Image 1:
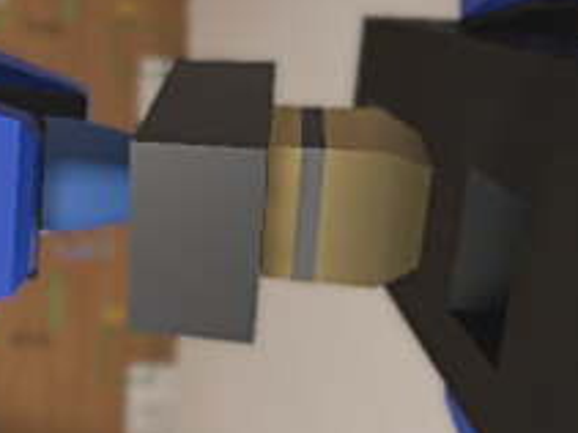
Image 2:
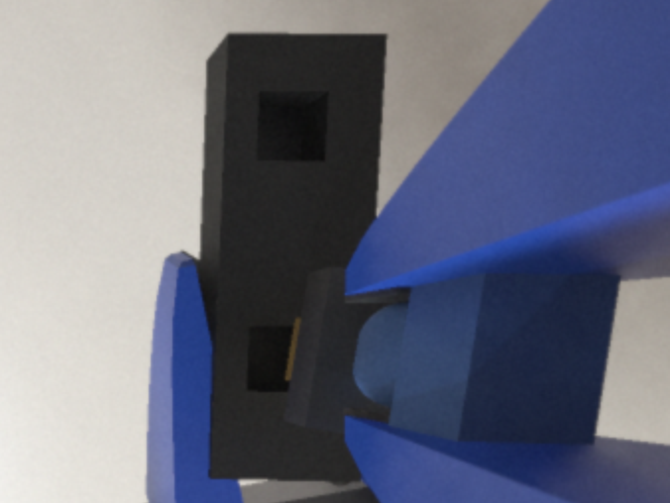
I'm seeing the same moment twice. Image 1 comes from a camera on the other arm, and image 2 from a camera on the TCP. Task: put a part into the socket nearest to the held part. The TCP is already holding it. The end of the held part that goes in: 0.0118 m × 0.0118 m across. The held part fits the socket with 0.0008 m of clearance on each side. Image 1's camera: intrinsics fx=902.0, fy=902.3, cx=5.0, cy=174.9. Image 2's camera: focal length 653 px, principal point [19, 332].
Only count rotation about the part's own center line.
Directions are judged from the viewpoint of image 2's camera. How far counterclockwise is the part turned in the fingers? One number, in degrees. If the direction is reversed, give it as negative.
-9
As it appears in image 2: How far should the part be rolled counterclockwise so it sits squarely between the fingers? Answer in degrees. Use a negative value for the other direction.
9
